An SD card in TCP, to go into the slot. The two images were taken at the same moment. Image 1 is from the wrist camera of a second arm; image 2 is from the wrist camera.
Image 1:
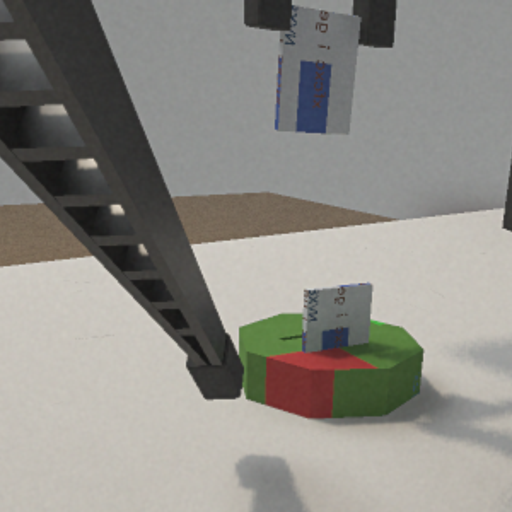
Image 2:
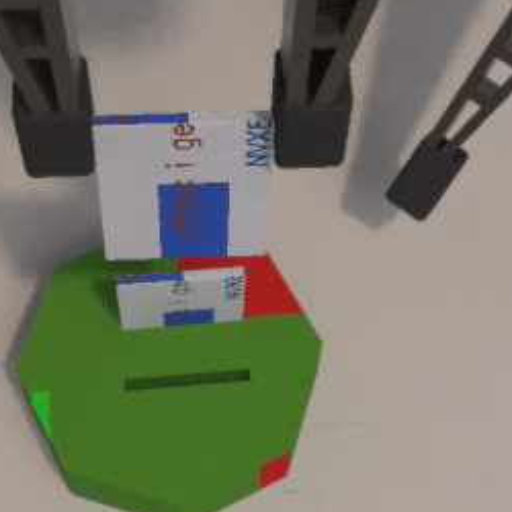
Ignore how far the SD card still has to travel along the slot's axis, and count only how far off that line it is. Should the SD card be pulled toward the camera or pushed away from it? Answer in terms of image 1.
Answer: pulled
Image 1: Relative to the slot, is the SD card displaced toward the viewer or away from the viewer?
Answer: Away from the viewer
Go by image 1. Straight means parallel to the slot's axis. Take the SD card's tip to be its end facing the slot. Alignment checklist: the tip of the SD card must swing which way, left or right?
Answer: right
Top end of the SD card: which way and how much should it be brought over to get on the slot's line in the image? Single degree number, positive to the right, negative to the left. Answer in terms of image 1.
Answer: -2°
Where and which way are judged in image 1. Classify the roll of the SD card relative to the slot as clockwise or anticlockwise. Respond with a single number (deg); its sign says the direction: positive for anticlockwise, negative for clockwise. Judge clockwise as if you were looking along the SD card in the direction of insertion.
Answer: -3
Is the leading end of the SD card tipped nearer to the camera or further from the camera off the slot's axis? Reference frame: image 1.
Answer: further
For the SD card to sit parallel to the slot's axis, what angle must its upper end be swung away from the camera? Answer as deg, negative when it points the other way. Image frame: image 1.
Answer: 6
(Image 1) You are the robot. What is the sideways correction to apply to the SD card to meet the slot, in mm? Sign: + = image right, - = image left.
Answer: +2.6 mm
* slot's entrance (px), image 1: [313, 334]
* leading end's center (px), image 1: [313, 132]
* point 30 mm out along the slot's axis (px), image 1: [317, 242]
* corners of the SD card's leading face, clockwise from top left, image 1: [274, 129], [345, 133], [349, 135], [278, 131]
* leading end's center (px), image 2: [185, 252]
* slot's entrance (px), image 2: [187, 379]
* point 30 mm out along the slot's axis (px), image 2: [184, 314]
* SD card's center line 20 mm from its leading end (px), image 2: [184, 172]
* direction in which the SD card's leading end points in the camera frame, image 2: [0.01, 0.58, 0.81]
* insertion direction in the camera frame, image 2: [0.02, 0.49, 0.87]
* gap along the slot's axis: 61.4 mm
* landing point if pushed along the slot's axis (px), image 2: [191, 399]
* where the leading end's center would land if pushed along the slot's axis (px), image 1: [305, 331]
